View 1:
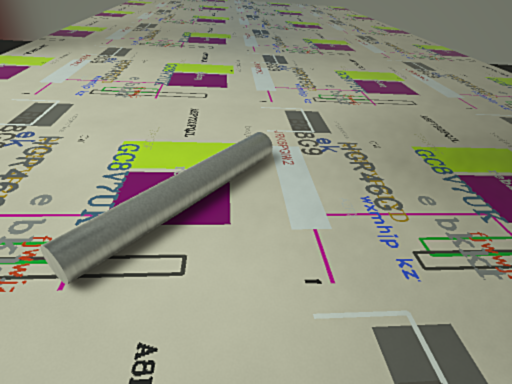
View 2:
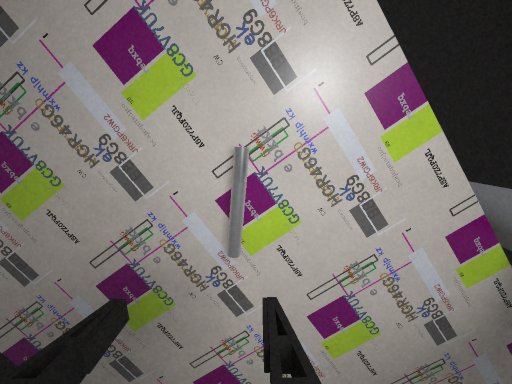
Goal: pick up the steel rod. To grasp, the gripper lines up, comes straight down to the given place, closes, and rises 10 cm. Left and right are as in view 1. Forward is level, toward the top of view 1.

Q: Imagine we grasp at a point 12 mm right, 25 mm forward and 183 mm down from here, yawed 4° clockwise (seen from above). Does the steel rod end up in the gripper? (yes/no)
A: yes
